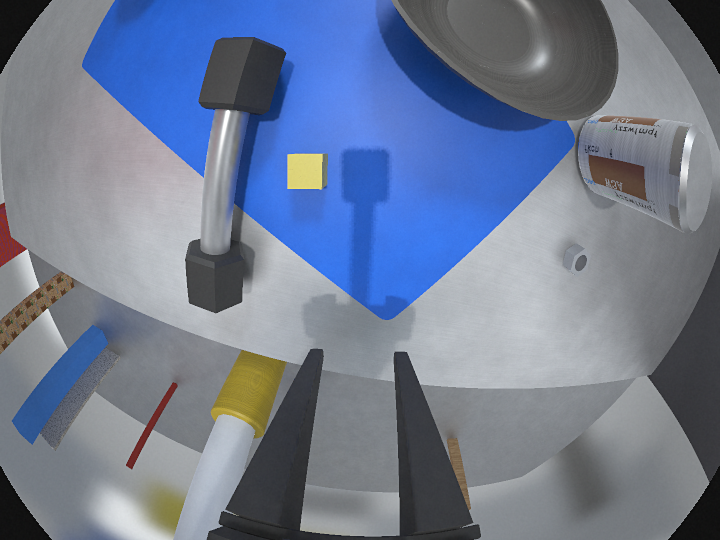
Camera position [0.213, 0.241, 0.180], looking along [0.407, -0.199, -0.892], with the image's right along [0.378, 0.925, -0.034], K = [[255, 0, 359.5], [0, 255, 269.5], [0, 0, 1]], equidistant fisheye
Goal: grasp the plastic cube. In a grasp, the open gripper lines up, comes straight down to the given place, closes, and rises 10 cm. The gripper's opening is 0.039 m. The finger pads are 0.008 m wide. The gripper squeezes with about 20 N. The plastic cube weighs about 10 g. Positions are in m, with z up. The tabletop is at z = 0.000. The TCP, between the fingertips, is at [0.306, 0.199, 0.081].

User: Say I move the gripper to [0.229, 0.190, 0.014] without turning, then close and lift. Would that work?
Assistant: No.

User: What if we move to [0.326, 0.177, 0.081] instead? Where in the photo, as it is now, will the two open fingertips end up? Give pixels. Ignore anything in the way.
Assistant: [307, 380] and [369, 384]

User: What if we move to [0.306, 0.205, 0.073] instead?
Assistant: [336, 340] and [404, 342]

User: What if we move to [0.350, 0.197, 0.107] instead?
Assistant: [349, 429] and [414, 429]

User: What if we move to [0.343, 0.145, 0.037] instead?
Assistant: [294, 358] and [340, 362]

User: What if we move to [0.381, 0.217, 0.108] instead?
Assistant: [396, 445] and [453, 441]

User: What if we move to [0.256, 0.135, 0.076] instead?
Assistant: [198, 307] and [253, 312]
